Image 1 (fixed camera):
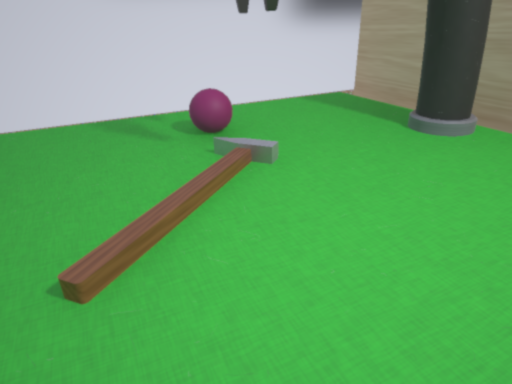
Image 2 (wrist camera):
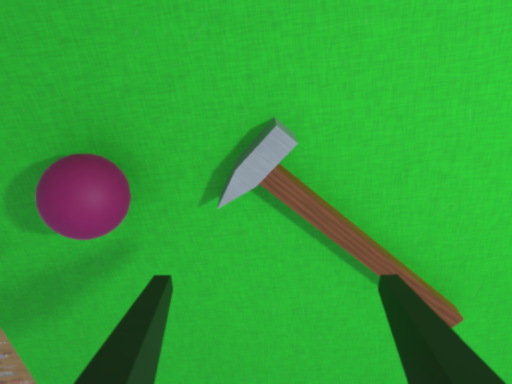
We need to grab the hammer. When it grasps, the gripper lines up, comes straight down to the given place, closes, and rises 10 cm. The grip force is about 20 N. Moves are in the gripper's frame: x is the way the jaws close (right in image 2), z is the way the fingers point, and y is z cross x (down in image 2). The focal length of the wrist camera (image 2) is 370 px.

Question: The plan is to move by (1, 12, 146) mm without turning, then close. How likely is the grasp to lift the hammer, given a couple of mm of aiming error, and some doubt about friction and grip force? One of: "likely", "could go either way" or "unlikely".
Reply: could go either way

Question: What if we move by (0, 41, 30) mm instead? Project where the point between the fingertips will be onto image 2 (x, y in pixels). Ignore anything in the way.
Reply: (270, 302)

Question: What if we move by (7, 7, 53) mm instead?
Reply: (282, 225)

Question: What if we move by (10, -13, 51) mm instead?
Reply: (290, 194)

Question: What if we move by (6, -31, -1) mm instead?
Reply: (295, 218)

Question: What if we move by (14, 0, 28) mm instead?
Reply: (301, 240)

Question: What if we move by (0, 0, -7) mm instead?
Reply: (277, 293)

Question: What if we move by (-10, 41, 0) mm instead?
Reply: (252, 348)

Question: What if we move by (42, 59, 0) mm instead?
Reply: (358, 373)
